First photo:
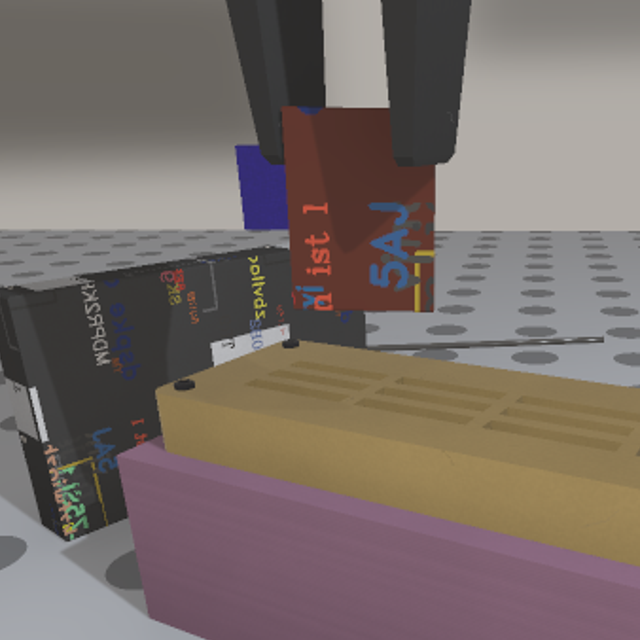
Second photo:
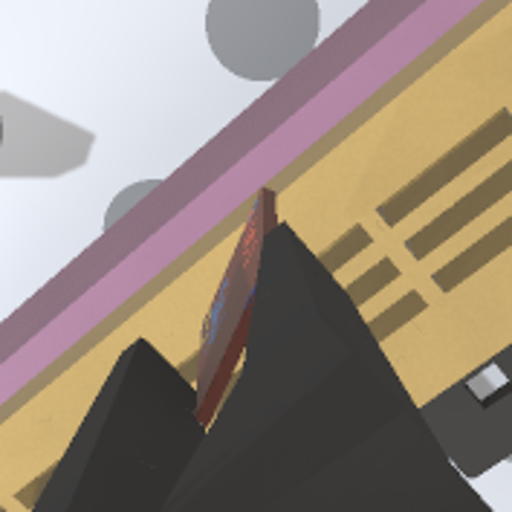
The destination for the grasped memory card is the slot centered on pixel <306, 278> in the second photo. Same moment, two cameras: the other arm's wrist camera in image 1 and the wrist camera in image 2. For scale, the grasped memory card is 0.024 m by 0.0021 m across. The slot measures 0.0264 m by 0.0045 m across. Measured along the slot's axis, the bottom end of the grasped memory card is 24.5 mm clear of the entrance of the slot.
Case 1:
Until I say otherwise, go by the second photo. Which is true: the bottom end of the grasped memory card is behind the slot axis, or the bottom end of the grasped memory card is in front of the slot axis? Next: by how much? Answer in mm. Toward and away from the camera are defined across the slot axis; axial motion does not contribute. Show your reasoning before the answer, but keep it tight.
The second photo: leading end at [237, 259], slot at [306, 278]
The first photo: leading end at [364, 309], slot at [412, 410]
Let g be the gap along the axis, d the offset away from the second photo's camera, and s the offset to the right in the second photo
s ≈ -11.1 mm
In the second photo it looks -4.2 mm out along the axis: 0.34 g + 0.94 d + 0.08 s = -4.2
In the first photo it looks 17.7 mm out along the axis: 0.94 g + 0.13 d + 0.33 s = 17.7
Solving: g = 24.4 mm, d = -12.4 mm
Answer: in front, 12.4 mm

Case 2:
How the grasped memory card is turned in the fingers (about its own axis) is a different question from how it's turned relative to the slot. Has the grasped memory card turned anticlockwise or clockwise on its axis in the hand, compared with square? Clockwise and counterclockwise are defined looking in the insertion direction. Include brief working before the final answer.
Across its leading end, its midline runs from [231, 257] to [244, 262]
Square in the fingers, that would run from [233, 254] to [242, 264]
So it's rolled about 27° anticlockwise
Answer: anticlockwise

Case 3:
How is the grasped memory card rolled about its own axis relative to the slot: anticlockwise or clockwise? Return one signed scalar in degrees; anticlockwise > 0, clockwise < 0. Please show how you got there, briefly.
Across its leading end, its midline runs from [231, 257] to [244, 262]
Matched to the slot, that would run from [233, 254] to [242, 264]
So it's rolled about 27° anticlockwise
Answer: 27

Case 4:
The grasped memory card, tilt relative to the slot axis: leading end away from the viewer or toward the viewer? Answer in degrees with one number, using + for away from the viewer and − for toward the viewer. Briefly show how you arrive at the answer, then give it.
If it were straight, the grasped memory card would be seen about 19° from end-on
It's seen about 21° from end-on
Its tail end leans 21 - 19 = 2° away from the viewer, so its leading end points toward the viewer
Answer: -2
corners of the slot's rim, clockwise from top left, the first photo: [352, 404], [364, 397], [475, 417], [465, 424]
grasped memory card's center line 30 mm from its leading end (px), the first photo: [359, 121]
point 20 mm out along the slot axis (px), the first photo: [408, 313]
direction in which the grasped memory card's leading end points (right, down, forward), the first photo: [-0.02, 0.93, 0.37]
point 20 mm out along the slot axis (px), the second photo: [311, 320]
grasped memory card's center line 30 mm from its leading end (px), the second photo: [235, 343]
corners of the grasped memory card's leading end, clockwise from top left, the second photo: [262, 186], [275, 191], [214, 328], [202, 323]
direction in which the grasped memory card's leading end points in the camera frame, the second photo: [0.05, -0.48, 0.88]
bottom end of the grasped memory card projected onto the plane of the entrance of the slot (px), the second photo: [240, 213]
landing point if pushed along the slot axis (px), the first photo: [372, 440]
